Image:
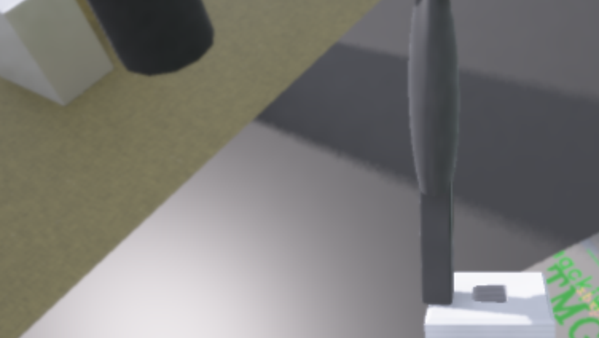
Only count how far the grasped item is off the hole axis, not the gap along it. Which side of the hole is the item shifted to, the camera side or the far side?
The camera side, 1.2 mm.

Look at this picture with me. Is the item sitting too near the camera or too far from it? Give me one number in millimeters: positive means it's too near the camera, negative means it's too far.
+1.2 mm

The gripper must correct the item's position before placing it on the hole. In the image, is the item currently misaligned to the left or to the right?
To the left
